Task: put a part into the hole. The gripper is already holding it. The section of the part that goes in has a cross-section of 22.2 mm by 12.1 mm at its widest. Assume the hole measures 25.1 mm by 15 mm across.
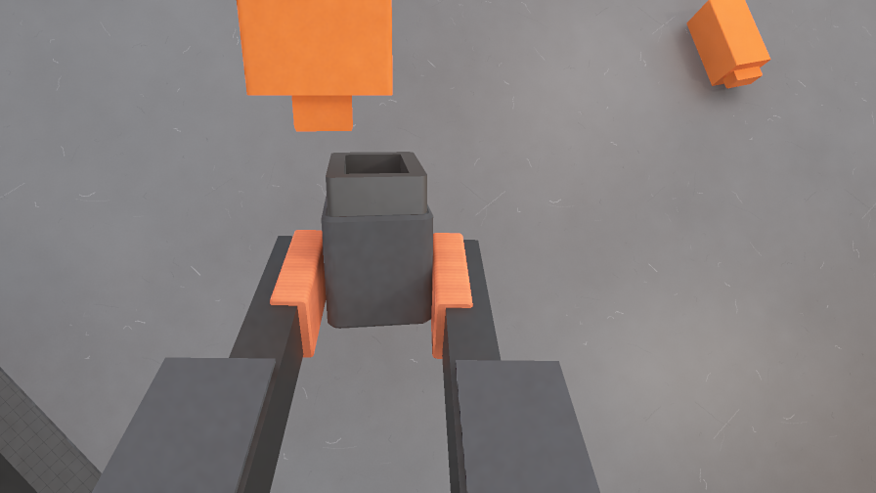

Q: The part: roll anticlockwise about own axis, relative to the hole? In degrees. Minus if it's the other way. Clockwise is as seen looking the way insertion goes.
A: +1

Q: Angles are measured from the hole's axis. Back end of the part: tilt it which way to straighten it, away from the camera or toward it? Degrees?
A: Away from the camera, 3°

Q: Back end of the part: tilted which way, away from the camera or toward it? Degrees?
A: Toward the camera, 3°

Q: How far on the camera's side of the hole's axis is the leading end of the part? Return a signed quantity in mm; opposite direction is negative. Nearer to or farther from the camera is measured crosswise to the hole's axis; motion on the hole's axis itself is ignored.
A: +7

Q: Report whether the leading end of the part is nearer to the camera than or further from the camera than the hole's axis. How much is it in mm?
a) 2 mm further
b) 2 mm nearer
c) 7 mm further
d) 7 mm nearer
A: d

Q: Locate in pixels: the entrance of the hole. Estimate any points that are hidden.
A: [374, 163]

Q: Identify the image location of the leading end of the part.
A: [325, 122]

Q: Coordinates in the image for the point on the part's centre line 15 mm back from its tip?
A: [321, 53]

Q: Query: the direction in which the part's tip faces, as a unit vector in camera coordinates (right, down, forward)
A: [-0.02, 0.92, 0.38]

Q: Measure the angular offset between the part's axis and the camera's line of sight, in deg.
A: 81

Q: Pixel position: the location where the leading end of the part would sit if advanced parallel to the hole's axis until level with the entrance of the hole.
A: [328, 169]
